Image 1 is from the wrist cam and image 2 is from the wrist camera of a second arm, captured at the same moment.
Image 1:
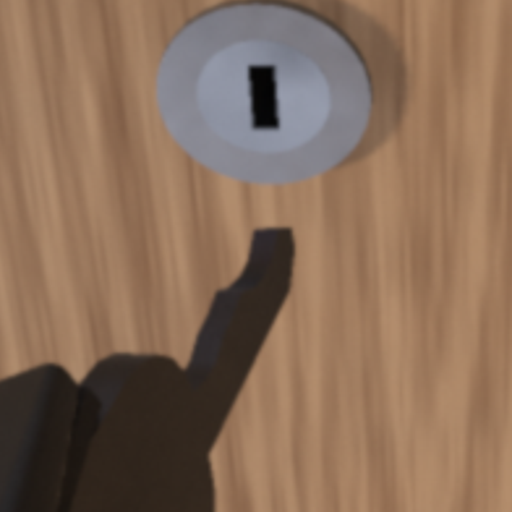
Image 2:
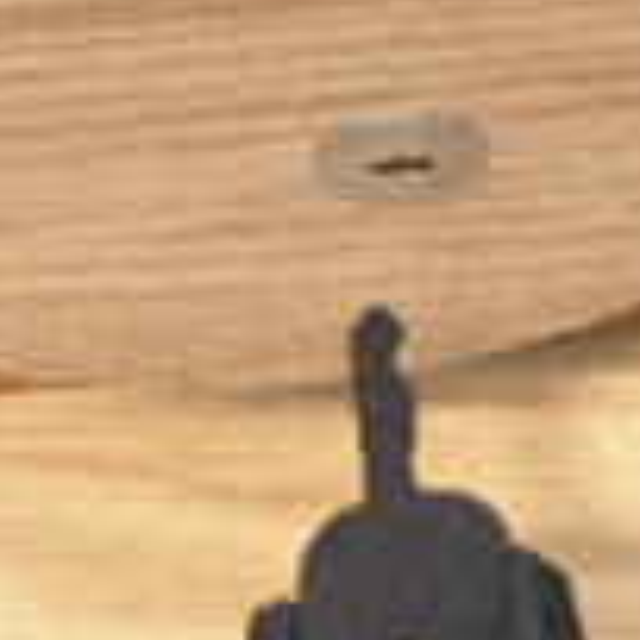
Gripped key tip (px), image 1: (281, 237)
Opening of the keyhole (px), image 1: (263, 97)
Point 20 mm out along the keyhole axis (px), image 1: (232, 223)
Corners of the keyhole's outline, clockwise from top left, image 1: (247, 64), (275, 64), (279, 129), (252, 129)
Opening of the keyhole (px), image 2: (400, 165)
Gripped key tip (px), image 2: (376, 312)
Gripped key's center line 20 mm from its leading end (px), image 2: (394, 465)
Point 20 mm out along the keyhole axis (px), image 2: (415, 325)
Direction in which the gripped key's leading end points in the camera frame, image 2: [-0.12, -0.70, 0.70]
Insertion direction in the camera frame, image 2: [-0.10, -0.82, 0.56]
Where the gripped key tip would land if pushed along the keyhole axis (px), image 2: (365, 182)
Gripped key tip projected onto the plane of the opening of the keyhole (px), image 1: (302, 133)

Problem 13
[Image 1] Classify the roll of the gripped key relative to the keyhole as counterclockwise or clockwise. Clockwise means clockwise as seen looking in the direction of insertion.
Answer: Counterclockwise

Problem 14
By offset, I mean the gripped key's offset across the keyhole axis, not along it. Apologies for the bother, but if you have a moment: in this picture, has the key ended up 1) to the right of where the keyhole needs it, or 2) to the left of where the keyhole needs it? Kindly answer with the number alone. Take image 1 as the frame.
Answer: 1

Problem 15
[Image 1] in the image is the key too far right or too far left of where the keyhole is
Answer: too far right

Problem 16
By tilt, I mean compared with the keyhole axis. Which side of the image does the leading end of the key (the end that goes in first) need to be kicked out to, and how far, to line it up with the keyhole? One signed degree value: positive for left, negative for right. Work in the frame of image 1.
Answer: 11°

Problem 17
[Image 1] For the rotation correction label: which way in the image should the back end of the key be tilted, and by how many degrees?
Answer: Right, 11°

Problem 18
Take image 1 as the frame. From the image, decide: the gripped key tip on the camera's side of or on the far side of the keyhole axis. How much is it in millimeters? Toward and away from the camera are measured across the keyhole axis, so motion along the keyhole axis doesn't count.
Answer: 3.3 mm to the far side

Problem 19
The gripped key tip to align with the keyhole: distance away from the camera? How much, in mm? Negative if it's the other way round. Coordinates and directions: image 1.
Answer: -3.3

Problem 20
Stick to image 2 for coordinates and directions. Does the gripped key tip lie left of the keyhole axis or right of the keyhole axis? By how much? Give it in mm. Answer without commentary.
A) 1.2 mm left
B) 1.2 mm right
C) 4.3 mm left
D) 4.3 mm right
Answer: C

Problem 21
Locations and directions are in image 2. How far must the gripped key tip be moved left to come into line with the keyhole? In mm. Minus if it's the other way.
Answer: -4.3
